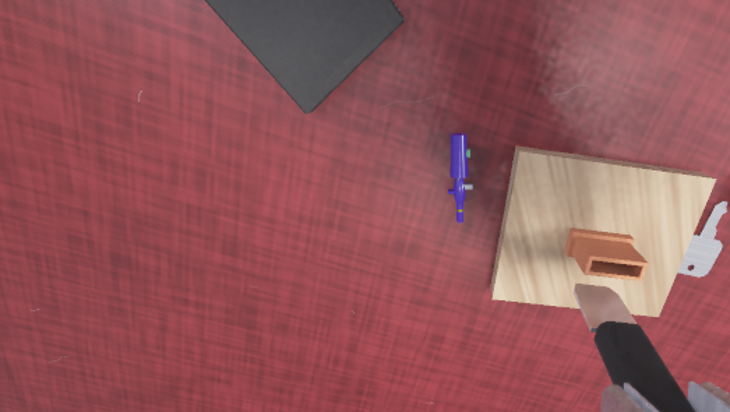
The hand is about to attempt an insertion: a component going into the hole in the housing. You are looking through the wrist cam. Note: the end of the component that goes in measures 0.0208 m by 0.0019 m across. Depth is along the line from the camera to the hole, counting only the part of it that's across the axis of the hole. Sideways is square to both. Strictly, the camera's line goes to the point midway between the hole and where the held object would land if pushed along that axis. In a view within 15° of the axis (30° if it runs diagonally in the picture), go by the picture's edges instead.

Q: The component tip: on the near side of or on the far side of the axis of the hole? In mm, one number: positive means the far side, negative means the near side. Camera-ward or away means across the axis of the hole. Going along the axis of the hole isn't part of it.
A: 0.3

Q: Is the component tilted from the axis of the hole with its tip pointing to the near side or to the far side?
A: Far side

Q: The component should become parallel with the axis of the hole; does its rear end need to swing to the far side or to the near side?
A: Far side

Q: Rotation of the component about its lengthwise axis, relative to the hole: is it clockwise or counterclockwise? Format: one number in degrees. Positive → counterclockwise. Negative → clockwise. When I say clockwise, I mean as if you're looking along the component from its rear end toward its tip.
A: 0.8

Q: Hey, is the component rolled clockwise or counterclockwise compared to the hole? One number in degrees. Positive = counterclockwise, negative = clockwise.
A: 0.8

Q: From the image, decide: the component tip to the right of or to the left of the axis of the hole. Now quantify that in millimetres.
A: Left, 13.4 mm

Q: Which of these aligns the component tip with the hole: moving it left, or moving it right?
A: Right

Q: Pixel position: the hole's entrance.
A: (616, 269)

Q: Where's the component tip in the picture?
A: (591, 285)

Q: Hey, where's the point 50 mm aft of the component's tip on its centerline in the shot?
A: (623, 345)

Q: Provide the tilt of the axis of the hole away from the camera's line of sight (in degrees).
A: 31.9°

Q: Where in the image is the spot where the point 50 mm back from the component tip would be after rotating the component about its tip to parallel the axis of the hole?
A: (627, 346)

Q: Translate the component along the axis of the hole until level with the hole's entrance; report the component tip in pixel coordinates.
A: (591, 285)

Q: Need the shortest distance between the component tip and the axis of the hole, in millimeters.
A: 13.4 mm
